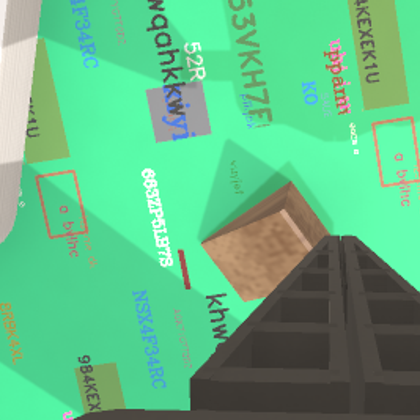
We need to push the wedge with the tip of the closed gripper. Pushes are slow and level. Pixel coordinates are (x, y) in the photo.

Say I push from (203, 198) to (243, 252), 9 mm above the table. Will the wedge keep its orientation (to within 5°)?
No
